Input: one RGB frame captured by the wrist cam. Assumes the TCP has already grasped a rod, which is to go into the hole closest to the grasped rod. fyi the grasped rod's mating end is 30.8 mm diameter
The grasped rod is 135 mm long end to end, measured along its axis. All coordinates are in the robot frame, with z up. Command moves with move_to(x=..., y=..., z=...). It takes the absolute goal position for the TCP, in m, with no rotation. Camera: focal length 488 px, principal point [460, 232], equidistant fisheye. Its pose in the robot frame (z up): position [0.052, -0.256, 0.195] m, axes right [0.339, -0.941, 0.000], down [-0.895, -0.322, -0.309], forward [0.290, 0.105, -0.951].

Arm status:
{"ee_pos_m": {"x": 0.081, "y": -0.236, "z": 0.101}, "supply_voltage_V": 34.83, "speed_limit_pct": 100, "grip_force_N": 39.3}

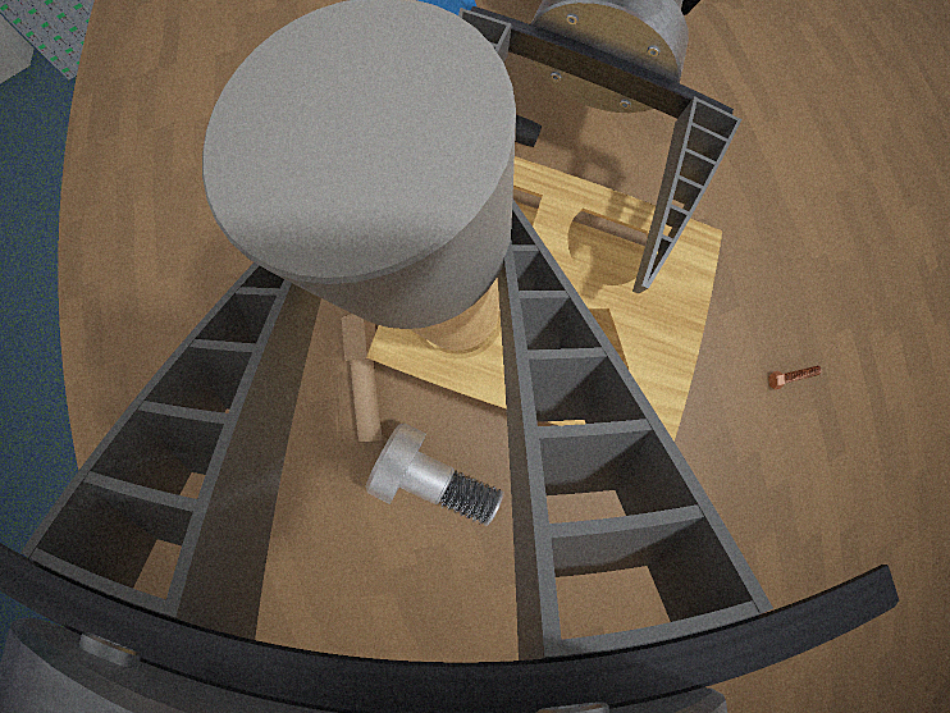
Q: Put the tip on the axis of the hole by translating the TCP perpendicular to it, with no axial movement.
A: move_to(x=0.082, y=-0.236, z=0.101)

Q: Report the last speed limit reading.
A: 100%

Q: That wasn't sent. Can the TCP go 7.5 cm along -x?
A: move_to(x=0.006, y=-0.236, z=0.101)
